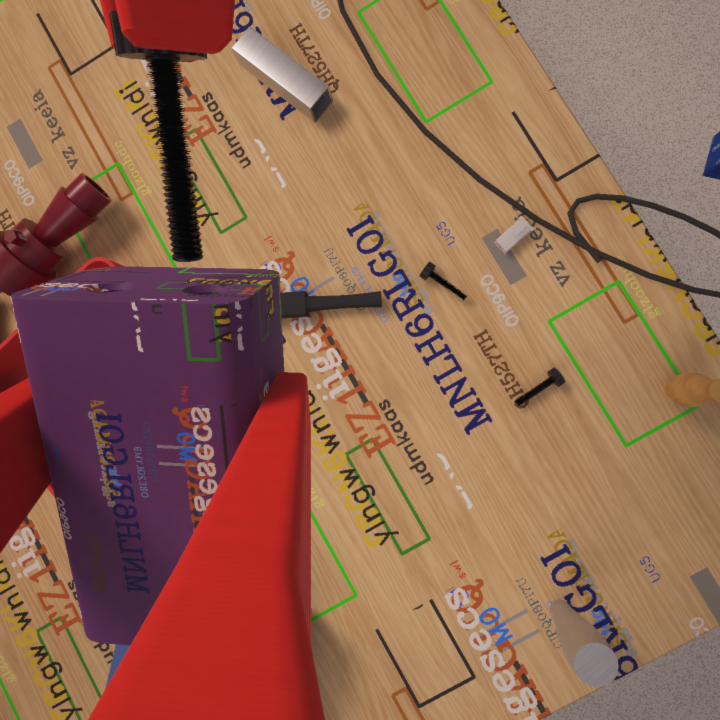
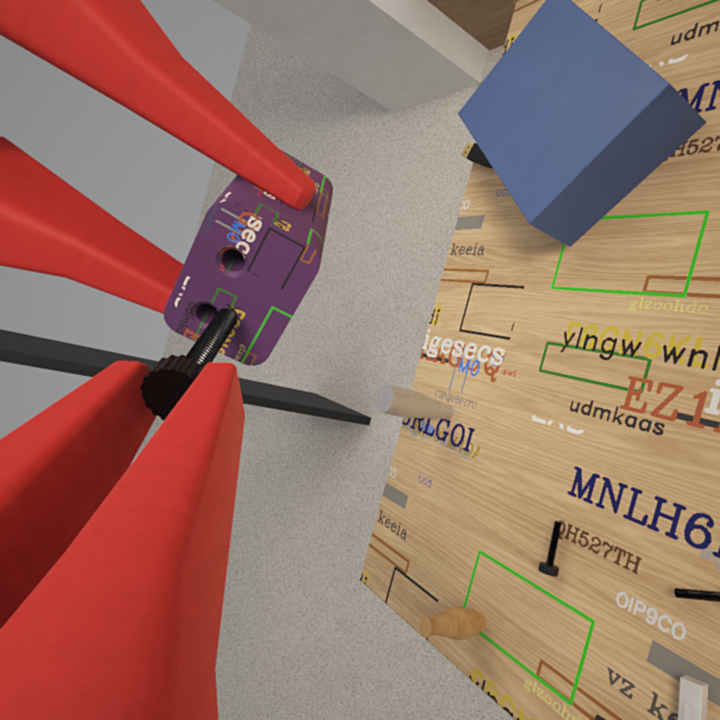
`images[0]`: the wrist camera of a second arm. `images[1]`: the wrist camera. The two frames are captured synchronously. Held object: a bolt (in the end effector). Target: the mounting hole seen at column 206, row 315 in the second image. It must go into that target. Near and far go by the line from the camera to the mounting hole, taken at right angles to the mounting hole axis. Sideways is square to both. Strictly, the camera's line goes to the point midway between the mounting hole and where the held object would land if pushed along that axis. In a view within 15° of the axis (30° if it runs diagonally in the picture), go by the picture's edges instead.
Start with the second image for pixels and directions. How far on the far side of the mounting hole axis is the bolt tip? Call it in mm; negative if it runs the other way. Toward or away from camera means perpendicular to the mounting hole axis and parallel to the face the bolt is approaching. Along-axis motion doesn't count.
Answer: -5

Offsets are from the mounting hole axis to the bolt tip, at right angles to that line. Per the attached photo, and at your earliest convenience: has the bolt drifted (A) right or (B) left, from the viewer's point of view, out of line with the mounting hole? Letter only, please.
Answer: A

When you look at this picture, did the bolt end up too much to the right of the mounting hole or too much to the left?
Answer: right

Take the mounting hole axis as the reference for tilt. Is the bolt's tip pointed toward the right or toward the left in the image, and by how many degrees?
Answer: Toward the right, 5°

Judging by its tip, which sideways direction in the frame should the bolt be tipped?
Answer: Left

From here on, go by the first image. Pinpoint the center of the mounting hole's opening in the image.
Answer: (207, 289)

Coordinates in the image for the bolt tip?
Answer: (188, 258)

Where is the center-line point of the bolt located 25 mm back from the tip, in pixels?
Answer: (165, 83)

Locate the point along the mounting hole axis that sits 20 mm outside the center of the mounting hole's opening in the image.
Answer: (194, 150)

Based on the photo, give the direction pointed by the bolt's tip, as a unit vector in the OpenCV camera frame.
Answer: [0.00, 0.91, 0.41]

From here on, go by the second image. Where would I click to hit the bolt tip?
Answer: (227, 317)

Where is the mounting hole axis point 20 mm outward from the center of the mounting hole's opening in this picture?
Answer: (182, 359)

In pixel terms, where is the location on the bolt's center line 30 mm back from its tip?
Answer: (179, 387)

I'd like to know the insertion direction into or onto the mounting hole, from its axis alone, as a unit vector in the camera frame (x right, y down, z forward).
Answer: [0.00, -0.52, 0.85]

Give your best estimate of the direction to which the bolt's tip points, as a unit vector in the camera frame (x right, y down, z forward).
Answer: [0.08, -0.50, 0.86]

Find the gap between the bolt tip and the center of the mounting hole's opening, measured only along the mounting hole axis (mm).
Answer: 4 mm

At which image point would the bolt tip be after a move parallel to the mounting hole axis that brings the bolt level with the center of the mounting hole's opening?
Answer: (230, 309)

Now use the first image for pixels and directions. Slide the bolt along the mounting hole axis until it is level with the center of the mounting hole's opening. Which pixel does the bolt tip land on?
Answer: (190, 282)

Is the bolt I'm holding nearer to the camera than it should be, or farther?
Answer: It's farther than it should be.

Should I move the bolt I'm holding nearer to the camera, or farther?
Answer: I should move it nearer.
